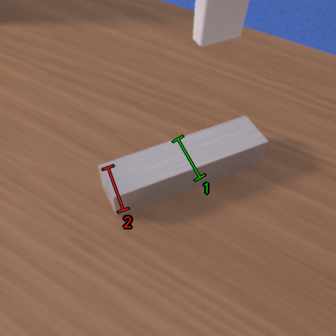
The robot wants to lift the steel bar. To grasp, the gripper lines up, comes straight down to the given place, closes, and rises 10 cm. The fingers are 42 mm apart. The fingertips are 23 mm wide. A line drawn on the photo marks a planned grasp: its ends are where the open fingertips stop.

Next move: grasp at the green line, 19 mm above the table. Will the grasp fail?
No.
